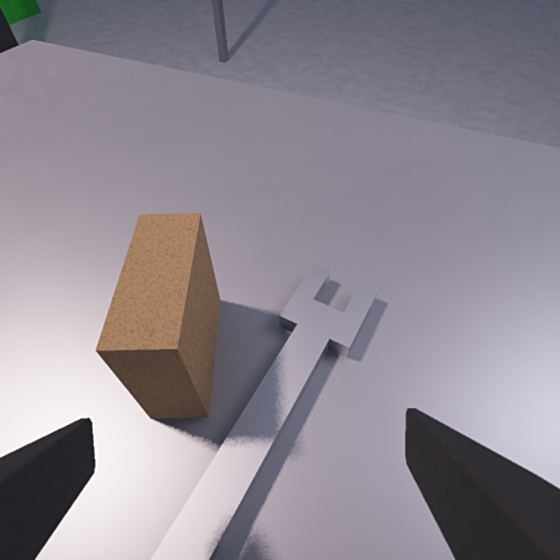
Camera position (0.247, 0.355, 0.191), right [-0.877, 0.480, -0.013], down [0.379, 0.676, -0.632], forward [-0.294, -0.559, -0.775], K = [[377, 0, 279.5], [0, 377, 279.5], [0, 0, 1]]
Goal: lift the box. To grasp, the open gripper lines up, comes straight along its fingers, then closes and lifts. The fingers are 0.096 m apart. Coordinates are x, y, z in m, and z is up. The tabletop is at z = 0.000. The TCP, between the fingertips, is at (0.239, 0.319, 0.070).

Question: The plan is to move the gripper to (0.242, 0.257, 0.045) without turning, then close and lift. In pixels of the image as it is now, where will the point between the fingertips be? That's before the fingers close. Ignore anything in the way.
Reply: (189, 334)

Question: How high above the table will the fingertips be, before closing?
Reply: 0.045 m

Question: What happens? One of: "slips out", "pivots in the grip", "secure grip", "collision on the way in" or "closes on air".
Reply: secure grip
